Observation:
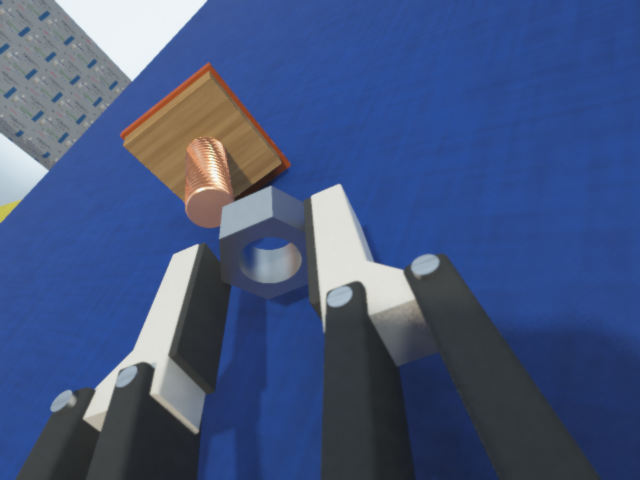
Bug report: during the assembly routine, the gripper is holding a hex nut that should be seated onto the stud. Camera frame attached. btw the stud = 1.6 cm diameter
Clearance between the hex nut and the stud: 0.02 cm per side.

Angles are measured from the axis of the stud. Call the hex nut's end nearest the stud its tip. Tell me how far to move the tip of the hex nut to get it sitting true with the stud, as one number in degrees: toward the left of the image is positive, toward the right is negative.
8°
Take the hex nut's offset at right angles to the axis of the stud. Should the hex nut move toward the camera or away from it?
away
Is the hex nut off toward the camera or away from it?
toward
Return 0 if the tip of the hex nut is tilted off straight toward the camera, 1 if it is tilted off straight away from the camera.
0
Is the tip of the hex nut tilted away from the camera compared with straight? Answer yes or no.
no
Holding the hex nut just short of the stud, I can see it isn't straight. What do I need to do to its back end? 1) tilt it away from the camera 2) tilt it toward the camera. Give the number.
2
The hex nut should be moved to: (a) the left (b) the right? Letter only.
a
